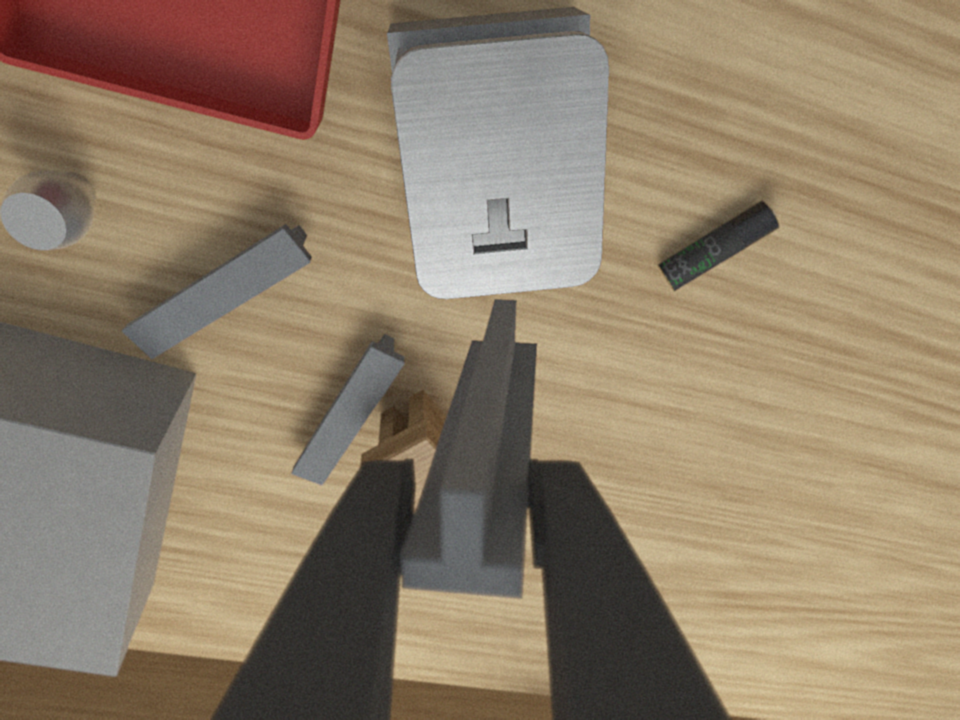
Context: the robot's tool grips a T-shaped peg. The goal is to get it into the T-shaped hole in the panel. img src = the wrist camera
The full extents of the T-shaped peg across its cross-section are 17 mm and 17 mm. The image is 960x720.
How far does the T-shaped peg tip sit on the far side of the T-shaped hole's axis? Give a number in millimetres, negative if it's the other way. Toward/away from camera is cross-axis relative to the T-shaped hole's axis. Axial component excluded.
3

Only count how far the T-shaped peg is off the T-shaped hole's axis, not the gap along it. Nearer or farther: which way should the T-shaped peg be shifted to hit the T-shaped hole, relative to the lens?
Nearer

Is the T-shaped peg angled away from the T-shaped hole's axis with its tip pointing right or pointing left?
Right

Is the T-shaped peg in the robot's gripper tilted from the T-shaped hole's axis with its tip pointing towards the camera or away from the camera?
Away

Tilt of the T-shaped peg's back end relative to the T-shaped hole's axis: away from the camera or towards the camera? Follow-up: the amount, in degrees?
13° towards

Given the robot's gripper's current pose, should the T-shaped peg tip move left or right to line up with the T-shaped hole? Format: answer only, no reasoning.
Right

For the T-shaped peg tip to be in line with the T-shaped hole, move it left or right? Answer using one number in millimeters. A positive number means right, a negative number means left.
5

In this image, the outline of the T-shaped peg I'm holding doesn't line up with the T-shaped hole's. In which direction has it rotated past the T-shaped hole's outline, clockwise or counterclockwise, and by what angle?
Clockwise, 4°.

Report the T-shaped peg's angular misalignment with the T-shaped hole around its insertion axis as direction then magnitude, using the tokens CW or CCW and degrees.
CW 4
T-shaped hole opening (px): x=499, y=225
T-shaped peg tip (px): x=504, y=330
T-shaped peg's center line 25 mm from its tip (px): x=497, y=367
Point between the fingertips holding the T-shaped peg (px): x=471, y=471
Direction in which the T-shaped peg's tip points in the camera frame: [0.11, -0.38, 0.92]
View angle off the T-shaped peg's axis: 20°
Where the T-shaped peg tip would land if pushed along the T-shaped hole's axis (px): x=485, y=238
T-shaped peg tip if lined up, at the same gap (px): x=523, y=315
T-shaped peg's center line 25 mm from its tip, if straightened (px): x=516, y=386
